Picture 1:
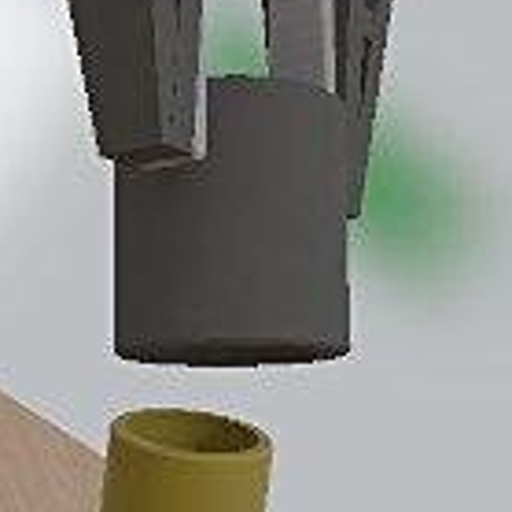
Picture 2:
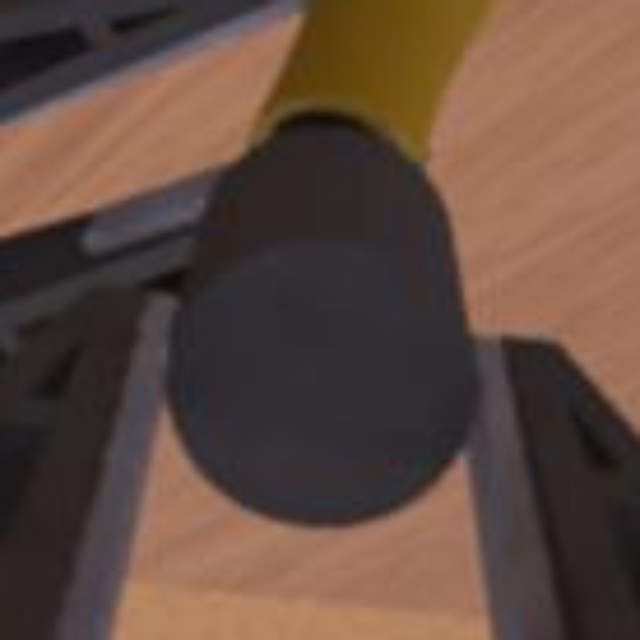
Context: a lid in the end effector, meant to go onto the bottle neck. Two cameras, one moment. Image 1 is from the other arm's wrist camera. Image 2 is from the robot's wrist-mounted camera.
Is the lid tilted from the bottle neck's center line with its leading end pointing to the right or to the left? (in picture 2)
Left
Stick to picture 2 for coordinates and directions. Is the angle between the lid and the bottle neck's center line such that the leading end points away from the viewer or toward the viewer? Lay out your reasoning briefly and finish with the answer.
If it were straight, the lid would be seen about 42° from end-on
It's seen about 24° from end-on
Its rear end leans 42 - 24 = 18° toward the viewer, so its leading end points away from the viewer
So: Away
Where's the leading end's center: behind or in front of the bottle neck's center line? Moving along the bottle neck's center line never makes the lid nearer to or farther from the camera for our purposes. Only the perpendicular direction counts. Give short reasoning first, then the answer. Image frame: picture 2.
Picture 2: leading end at (324, 247), bottle neck at (329, 169)
Picture 1: leading end at (231, 355), bottle neck at (192, 431)
Let g be the gap along the axis, d the offset away from picture 2's camera, and s the offset to the right in picture 2
s ≈ 1.7 mm
In picture 2 it looks 5.2 mm out along the axis: 0.63 g + 0.78 d - 0.01 s = 5.2
In picture 1 it looks 6.1 mm out along the axis: 0.96 g - 0.2 d + 0.2 s = 6.1
Solving: g = 6.3 mm, d = 1.6 mm
So: Behind
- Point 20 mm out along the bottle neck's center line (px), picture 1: (223, 176)
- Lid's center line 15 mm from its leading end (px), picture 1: (229, 167)
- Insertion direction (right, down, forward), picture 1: [-0.11, 0.98, 0.16]
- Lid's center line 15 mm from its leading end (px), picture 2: (321, 351)
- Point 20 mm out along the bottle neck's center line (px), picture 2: (254, 357)
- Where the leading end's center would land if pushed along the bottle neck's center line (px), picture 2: (344, 193)
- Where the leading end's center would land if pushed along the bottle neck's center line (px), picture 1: (221, 434)
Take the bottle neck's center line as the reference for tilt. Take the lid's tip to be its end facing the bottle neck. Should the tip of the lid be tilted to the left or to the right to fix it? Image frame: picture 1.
The tip should be tilted to the left.
